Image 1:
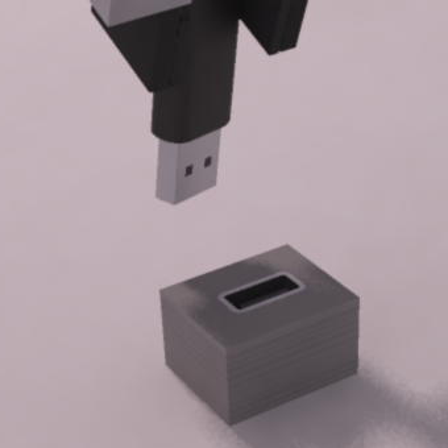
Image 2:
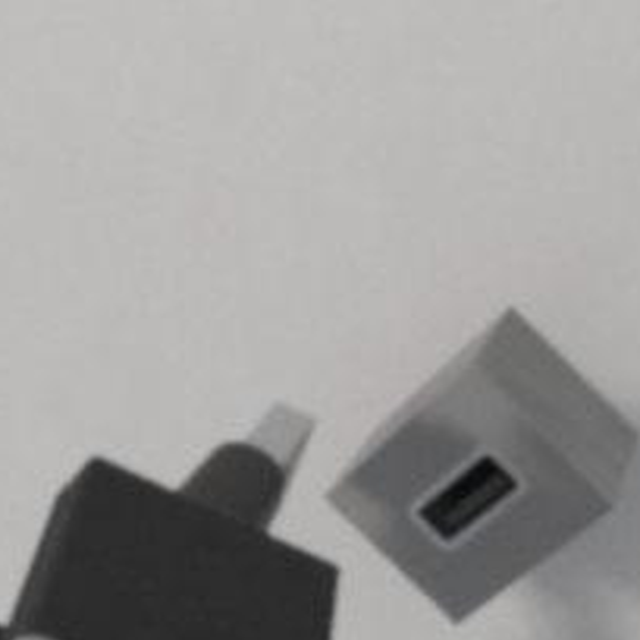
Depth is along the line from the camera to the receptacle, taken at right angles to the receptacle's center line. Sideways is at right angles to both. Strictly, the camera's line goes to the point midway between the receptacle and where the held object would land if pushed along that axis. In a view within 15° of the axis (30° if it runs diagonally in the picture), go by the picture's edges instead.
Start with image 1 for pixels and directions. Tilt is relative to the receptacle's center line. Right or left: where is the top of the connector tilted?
right
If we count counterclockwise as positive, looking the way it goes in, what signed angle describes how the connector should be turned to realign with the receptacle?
-21°
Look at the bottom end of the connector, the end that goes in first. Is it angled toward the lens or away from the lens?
toward
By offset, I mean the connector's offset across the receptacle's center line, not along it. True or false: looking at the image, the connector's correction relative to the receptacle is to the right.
True
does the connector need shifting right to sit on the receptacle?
yes
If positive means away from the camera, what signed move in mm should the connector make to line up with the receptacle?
-14 mm
